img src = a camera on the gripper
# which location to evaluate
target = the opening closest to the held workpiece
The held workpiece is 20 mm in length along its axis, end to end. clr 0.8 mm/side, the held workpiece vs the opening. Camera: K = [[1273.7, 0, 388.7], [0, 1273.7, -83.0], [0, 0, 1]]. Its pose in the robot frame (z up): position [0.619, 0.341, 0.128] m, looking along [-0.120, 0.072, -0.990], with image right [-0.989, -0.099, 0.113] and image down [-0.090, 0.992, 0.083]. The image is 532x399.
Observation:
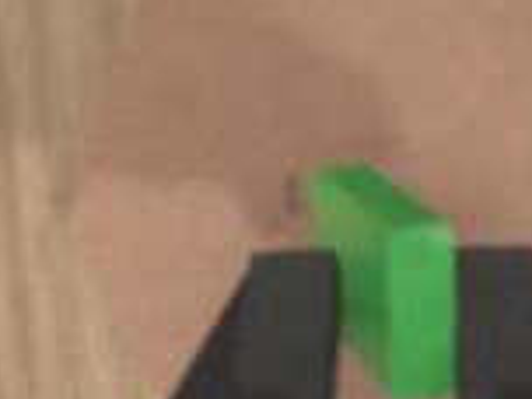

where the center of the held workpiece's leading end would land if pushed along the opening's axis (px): (336, 211)

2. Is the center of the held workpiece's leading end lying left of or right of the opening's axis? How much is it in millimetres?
right, 1.7 mm
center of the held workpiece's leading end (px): (343, 239)
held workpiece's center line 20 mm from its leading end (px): (424, 315)

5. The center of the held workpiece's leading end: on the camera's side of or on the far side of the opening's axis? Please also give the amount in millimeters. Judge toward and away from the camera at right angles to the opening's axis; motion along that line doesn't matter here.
camera's side, 3.1 mm
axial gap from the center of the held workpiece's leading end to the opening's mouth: 8.4 mm

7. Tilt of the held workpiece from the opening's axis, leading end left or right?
left

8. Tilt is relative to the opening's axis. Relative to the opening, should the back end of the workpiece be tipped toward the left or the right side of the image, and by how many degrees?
Toward the left side, 14 degrees

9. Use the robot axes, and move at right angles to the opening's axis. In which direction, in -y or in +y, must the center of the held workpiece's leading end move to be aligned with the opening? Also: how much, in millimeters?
+y, 3.5 mm
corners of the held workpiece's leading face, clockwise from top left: (312, 167), (369, 160), (373, 309), (317, 319)
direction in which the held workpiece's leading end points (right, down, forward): [-0.36, -0.07, 0.93]

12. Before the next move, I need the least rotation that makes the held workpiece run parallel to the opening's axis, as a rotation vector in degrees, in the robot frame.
[-2, 14, 0]

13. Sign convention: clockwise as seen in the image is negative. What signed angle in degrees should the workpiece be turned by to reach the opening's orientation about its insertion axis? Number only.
3

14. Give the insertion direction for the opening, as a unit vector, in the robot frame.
[0.00, 0.00, -1.00]

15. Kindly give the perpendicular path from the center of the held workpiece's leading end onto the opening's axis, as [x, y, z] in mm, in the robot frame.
[0.7, 3.5, 0.0]
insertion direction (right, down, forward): [-0.11, -0.08, 0.99]
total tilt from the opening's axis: 14°
